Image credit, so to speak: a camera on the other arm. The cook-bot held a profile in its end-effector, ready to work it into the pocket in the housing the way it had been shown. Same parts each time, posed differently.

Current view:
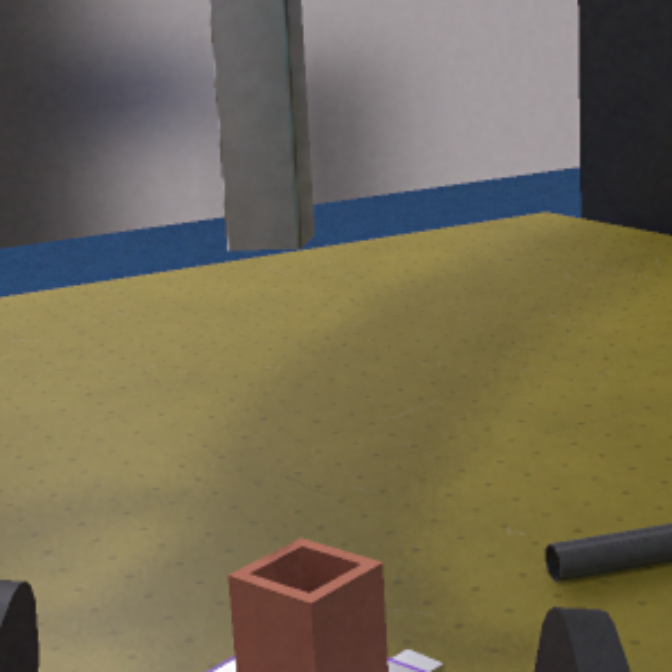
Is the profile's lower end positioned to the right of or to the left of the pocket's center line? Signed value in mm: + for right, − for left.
-1.6
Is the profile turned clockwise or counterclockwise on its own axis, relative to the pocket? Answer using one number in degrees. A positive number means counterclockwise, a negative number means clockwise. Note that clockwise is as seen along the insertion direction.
+30
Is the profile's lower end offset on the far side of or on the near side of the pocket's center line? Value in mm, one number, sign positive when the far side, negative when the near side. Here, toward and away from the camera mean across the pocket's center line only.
-1.9
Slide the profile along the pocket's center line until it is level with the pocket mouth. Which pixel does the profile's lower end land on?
(295, 575)
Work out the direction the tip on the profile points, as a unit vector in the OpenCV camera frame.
[0.06, 0.97, 0.25]

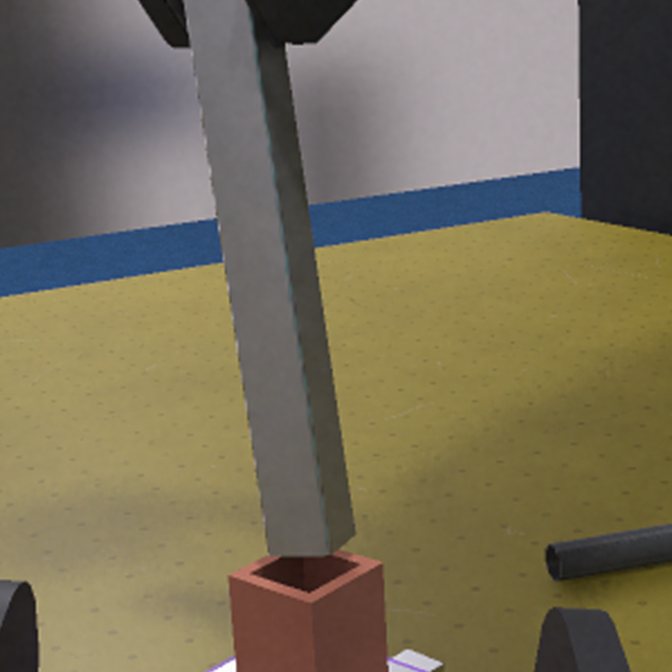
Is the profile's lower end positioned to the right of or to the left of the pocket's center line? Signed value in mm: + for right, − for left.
+1.2
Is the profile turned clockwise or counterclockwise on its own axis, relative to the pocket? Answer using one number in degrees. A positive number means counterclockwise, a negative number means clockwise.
+18
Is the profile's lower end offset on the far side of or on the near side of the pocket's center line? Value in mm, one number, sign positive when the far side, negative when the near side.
+1.3
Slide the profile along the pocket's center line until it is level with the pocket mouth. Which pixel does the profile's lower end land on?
(313, 564)
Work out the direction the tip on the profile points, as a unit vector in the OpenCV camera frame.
[0.15, 0.98, 0.12]

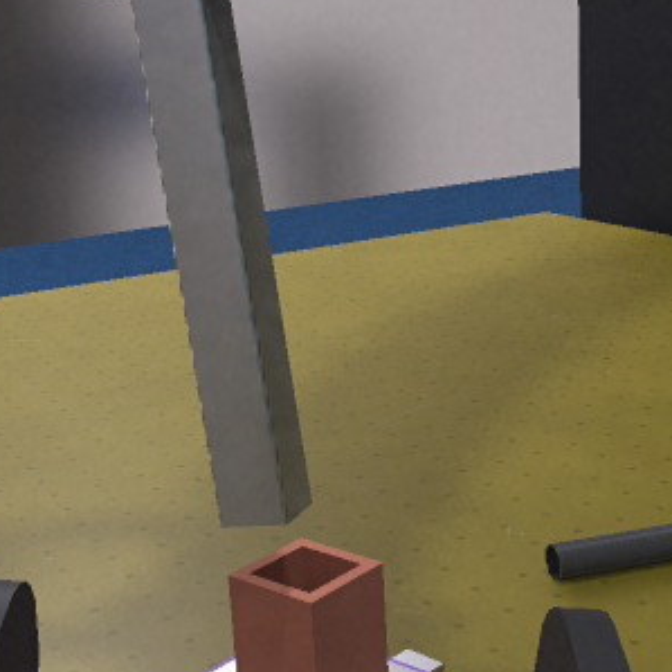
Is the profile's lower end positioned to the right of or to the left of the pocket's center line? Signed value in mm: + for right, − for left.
-4.8
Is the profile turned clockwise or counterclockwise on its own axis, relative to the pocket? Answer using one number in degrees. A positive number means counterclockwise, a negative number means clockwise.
+22
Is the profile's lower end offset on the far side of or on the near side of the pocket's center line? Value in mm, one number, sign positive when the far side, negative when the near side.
-6.3
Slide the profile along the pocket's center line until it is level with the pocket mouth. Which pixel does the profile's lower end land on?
(272, 590)
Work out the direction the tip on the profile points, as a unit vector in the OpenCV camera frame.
[0.16, 0.98, 0.13]

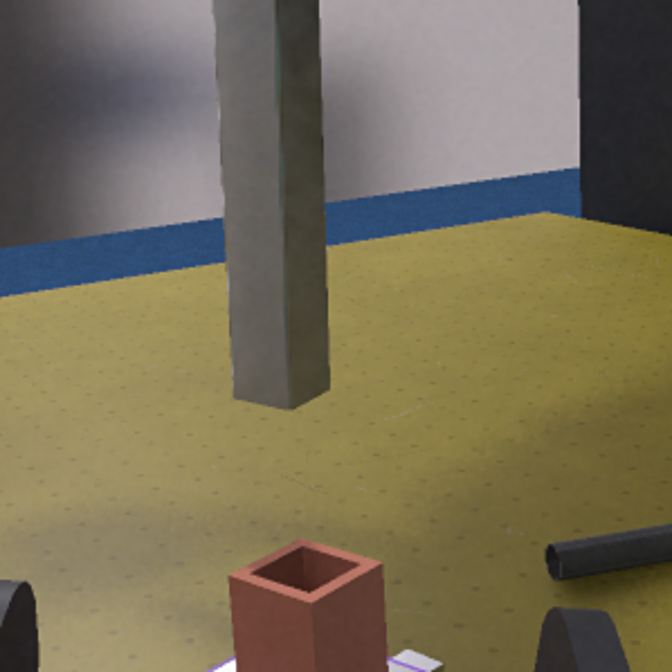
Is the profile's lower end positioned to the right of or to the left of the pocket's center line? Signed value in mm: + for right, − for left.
-1.6
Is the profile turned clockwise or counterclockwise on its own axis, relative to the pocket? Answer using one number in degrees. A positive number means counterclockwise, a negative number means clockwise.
+7
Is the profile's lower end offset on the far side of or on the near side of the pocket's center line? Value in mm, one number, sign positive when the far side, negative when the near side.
-1.4
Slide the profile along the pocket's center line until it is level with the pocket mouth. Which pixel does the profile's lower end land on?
(294, 573)
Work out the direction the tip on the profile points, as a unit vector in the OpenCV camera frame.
[0.04, 0.96, 0.29]

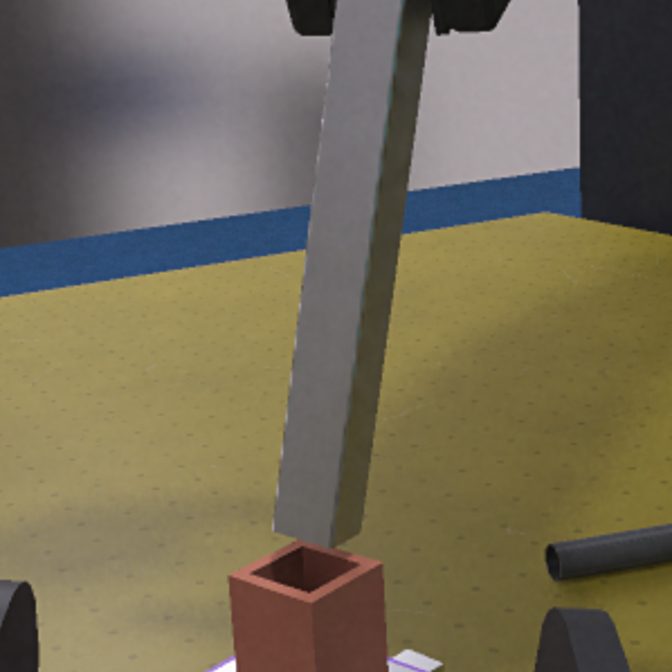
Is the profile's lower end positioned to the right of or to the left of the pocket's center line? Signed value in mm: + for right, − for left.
+1.9
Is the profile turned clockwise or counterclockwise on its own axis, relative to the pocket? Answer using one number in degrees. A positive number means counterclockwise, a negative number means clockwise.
+13
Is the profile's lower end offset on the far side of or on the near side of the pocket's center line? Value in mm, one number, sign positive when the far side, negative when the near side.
+3.4
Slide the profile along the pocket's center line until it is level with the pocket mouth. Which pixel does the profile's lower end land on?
(318, 557)
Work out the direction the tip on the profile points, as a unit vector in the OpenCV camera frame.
[-0.12, 0.97, 0.19]

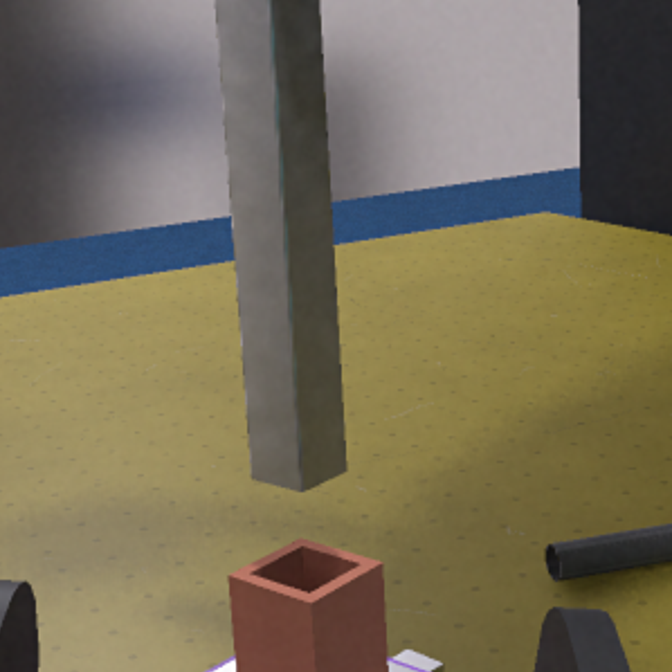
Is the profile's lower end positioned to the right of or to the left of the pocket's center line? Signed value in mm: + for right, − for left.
0.0
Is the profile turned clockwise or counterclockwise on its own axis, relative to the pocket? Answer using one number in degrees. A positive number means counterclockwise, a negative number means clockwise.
0
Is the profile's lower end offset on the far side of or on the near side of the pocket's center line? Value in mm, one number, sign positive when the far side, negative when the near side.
0.0
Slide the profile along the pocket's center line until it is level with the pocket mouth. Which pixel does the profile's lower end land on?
(305, 568)
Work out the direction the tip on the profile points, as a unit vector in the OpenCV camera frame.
[0.06, 0.97, 0.24]

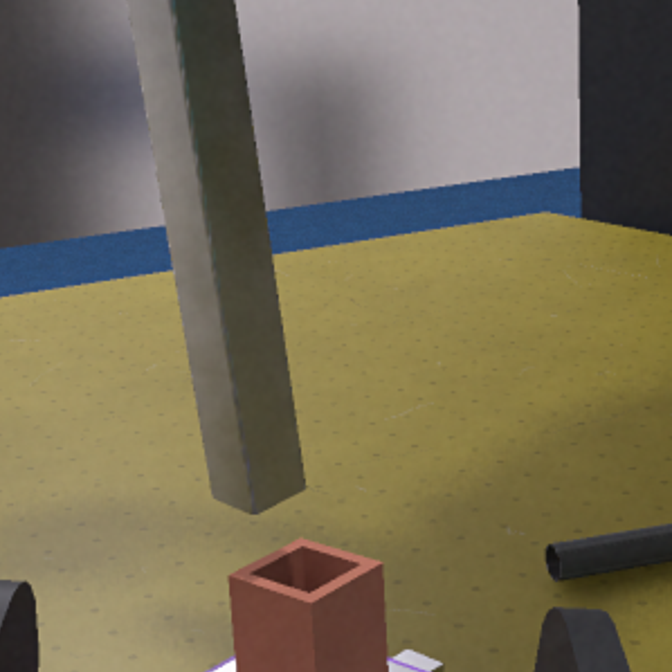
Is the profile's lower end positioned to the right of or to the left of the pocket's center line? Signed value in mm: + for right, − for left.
-5.8
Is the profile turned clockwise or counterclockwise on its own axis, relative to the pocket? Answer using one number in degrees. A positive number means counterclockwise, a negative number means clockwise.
-8
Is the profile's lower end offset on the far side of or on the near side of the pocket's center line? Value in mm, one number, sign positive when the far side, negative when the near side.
+1.0
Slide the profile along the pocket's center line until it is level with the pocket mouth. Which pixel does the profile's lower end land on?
(264, 568)
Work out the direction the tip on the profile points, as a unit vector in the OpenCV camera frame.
[0.14, 0.94, 0.32]
